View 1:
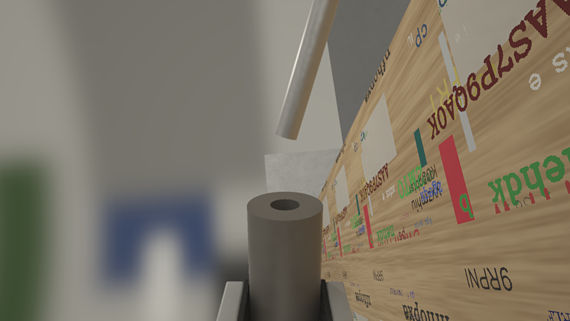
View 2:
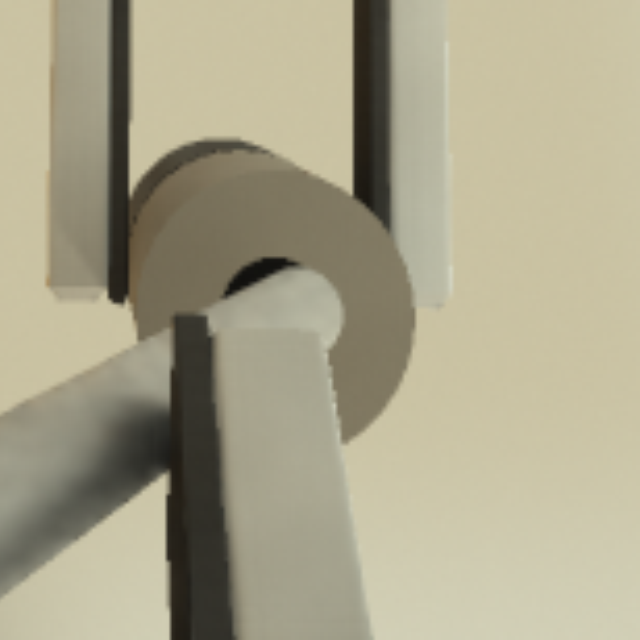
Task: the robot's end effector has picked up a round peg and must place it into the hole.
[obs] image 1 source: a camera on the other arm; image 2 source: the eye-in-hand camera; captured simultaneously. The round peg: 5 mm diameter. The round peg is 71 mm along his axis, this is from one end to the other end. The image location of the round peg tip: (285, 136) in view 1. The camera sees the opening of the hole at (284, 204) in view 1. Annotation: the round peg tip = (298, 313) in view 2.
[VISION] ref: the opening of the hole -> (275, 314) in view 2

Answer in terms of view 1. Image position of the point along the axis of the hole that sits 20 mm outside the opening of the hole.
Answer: (284, 118)
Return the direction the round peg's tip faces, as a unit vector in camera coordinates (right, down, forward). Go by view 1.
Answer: [-0.28, 0.93, 0.23]
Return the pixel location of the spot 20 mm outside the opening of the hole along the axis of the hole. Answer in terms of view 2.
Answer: (307, 357)
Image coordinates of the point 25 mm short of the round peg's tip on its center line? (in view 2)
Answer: (195, 378)
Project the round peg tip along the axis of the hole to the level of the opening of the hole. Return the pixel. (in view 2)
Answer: (273, 283)
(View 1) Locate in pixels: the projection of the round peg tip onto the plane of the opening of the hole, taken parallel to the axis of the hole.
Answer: (285, 207)
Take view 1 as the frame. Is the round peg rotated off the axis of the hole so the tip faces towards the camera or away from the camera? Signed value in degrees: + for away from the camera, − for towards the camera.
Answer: -1
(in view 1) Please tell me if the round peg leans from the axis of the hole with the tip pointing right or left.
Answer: Left
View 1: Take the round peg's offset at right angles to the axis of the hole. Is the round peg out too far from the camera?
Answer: No
